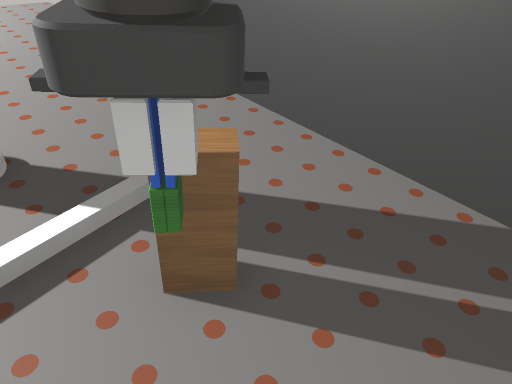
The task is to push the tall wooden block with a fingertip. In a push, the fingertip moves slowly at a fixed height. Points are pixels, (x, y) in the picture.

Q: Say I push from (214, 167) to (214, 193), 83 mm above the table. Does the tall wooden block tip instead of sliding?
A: Yes.
